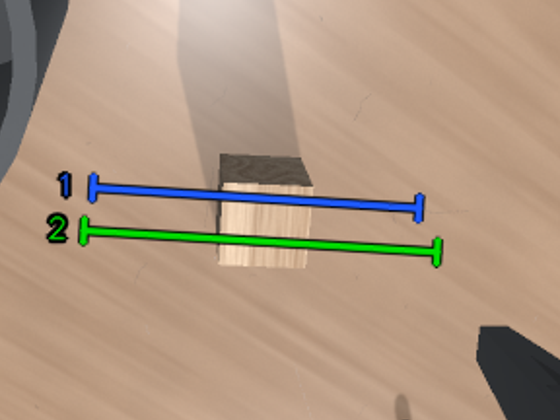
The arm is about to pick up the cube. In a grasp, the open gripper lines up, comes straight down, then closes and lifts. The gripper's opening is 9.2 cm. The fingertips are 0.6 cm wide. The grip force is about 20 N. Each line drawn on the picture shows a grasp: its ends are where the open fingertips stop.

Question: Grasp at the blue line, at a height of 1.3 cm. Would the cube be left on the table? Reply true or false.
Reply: false
